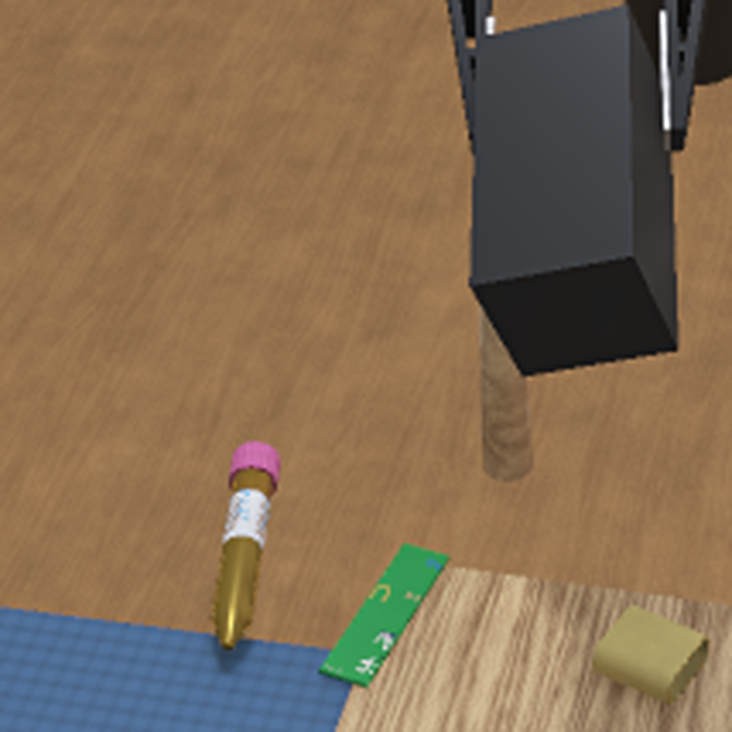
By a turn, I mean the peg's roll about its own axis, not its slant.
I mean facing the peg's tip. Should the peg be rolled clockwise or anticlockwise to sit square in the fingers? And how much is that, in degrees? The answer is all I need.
16 degrees clockwise
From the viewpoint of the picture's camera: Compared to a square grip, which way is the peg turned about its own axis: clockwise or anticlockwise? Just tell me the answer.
anticlockwise
